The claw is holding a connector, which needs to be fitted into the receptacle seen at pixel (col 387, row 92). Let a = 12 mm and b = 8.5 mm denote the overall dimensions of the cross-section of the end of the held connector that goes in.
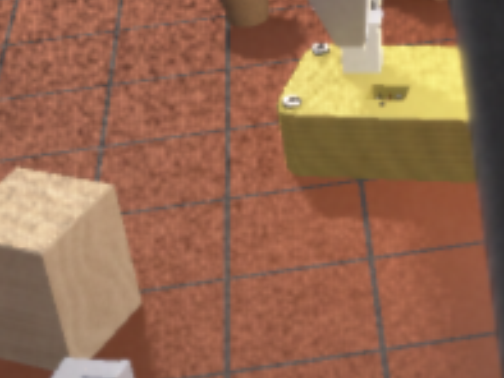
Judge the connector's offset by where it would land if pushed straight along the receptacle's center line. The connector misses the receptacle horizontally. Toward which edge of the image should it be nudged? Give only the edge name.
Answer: right
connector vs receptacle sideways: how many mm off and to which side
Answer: 6.8 mm, left
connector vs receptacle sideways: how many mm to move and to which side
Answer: 6.8 mm, right
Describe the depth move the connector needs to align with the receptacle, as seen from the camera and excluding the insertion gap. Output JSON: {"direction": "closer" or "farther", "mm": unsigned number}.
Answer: {"direction": "closer", "mm": 17.2}
